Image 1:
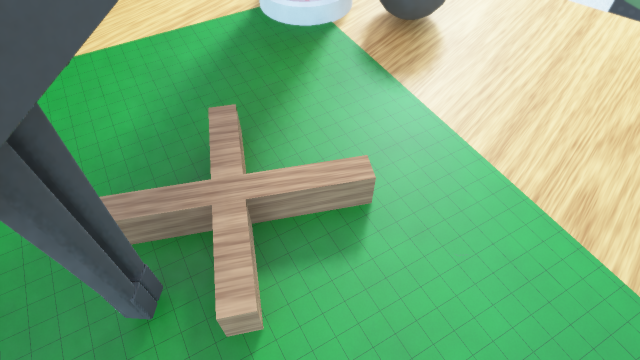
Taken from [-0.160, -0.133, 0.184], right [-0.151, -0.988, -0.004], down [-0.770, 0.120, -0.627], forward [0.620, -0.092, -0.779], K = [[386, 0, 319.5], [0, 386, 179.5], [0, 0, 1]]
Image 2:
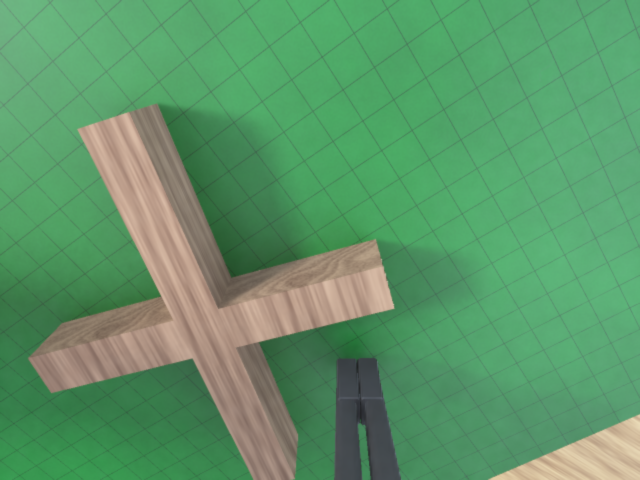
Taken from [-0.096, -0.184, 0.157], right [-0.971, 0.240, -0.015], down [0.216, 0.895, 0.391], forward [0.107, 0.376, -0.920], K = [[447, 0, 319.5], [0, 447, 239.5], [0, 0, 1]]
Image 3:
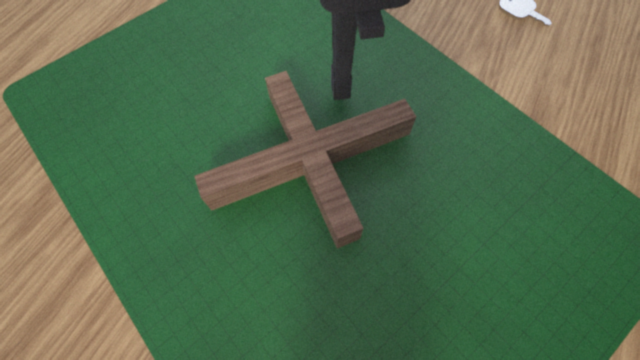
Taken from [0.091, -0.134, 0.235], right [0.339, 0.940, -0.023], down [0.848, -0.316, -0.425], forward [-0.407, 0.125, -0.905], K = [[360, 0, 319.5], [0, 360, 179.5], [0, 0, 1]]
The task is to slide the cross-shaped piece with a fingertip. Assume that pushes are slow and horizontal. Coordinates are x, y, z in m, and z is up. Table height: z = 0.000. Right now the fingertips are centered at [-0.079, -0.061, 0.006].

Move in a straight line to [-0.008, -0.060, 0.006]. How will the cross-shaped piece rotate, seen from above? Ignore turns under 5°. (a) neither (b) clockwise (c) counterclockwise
b

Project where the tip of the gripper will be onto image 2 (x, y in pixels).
[197, 403]

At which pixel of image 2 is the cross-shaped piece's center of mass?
[212, 316]
